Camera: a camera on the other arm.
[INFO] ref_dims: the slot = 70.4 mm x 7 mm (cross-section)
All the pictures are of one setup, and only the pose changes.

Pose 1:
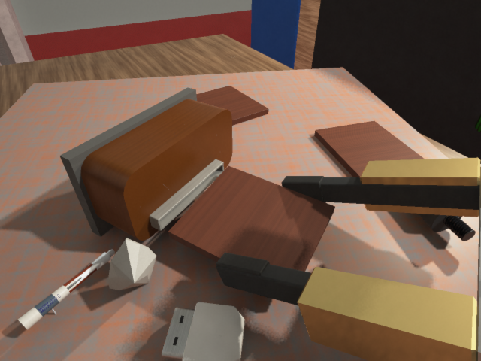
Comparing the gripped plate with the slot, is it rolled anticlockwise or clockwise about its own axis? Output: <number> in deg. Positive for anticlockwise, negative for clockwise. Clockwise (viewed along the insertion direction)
+5.1
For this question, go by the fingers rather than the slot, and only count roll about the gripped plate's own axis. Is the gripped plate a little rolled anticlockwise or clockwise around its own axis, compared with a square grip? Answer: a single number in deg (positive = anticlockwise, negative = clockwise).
+5.1
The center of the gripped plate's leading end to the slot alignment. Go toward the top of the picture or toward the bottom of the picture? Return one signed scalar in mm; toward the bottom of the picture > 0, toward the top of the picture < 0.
-1.5
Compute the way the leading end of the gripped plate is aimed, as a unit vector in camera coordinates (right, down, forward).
[-0.86, -0.34, 0.37]

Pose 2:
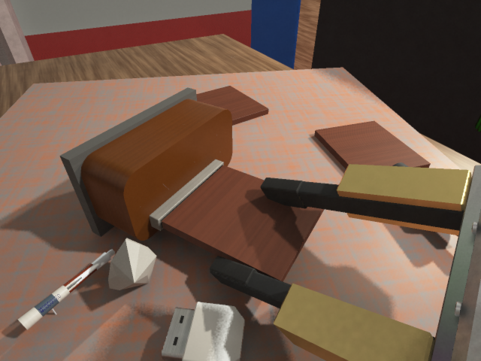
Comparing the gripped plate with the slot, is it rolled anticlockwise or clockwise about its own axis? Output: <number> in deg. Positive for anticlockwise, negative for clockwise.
0.0
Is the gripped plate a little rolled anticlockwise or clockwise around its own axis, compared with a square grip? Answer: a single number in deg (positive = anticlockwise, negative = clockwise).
-17.5
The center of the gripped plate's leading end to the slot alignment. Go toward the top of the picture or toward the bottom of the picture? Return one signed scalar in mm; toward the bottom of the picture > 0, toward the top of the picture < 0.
0.0
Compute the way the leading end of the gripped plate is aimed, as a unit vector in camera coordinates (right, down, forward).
[-0.85, -0.32, 0.41]

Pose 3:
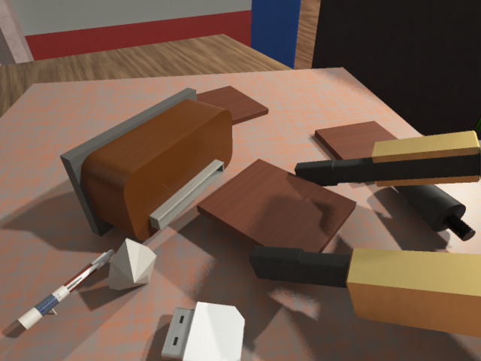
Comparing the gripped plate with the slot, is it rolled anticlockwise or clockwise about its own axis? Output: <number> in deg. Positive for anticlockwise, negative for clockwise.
0.0
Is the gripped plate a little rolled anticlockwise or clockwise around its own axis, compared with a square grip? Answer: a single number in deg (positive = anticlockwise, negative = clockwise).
0.0
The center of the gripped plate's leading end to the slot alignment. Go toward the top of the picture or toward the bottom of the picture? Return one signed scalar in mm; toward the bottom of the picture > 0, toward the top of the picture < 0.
+16.7
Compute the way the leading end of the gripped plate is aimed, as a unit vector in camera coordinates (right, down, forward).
[-0.78, -0.39, 0.49]

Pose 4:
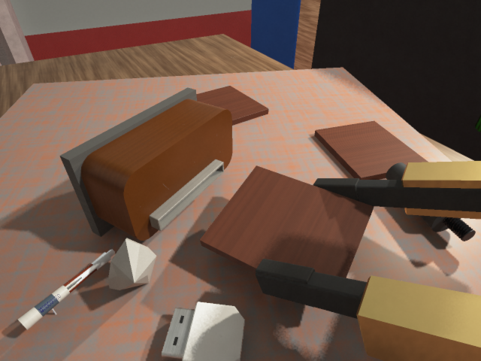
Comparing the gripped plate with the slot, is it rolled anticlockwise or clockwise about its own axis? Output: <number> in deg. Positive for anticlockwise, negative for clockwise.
+10.0
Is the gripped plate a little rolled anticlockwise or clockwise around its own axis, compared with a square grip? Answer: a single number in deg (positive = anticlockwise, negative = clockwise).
+10.0
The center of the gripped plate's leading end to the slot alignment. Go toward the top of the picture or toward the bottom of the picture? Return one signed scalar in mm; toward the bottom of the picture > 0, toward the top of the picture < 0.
+3.9
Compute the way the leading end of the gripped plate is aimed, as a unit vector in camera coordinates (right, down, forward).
[-0.85, -0.32, 0.41]

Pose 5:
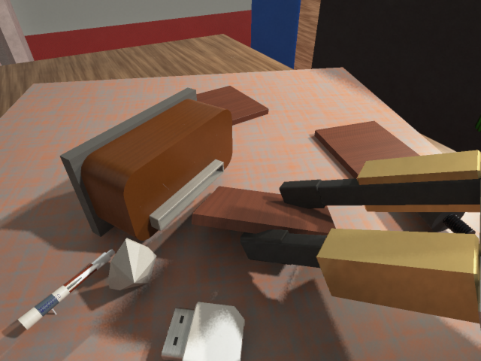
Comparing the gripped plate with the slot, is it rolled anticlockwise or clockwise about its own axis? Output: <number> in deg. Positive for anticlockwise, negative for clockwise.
-26.2
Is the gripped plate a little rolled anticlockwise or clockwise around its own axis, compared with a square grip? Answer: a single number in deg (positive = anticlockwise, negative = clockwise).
-26.4
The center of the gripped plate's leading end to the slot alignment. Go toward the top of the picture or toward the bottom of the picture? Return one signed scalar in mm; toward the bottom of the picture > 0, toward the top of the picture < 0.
-2.3
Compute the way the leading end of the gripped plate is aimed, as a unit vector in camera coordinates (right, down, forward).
[-0.98, -0.13, 0.13]

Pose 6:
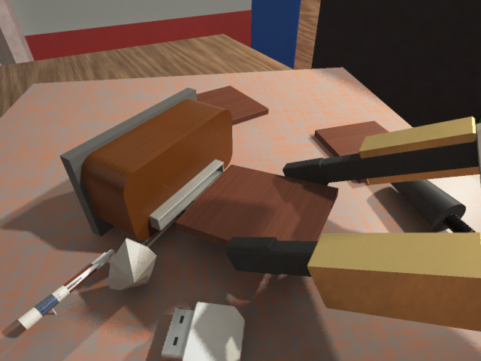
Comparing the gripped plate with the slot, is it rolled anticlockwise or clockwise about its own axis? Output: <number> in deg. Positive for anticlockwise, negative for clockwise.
0.0
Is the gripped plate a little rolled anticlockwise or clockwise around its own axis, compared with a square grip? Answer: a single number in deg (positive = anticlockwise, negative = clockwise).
0.0
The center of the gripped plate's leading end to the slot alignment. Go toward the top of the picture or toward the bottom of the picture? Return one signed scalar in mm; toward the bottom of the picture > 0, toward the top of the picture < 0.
+2.9
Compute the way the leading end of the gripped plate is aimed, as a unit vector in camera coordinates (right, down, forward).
[-0.87, -0.21, 0.44]

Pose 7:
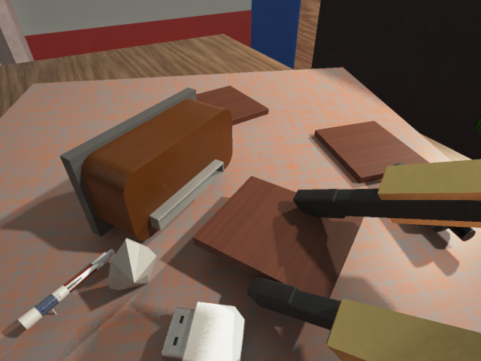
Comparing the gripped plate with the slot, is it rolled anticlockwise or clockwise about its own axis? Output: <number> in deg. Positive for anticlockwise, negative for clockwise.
0.0
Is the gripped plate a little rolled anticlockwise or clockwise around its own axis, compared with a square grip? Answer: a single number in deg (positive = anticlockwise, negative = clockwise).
-15.5
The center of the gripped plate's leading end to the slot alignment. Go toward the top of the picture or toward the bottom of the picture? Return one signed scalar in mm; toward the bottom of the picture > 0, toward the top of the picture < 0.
-0.2
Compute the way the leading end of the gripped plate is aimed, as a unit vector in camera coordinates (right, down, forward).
[-0.85, -0.33, 0.41]

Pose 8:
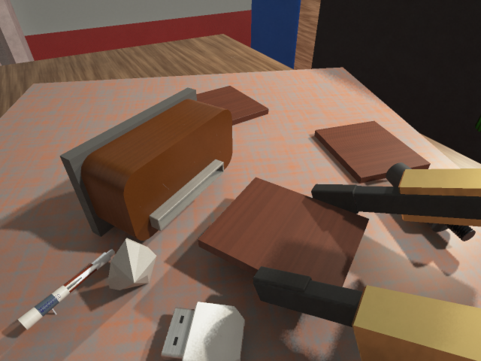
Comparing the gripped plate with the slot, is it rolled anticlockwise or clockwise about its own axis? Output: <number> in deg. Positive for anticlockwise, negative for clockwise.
0.0
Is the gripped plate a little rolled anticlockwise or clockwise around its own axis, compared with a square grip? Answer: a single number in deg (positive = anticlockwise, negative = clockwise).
0.0
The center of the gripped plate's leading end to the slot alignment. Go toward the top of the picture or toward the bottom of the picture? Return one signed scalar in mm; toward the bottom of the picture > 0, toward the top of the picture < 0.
0.0
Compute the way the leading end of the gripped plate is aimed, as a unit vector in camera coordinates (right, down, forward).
[-0.85, -0.32, 0.41]
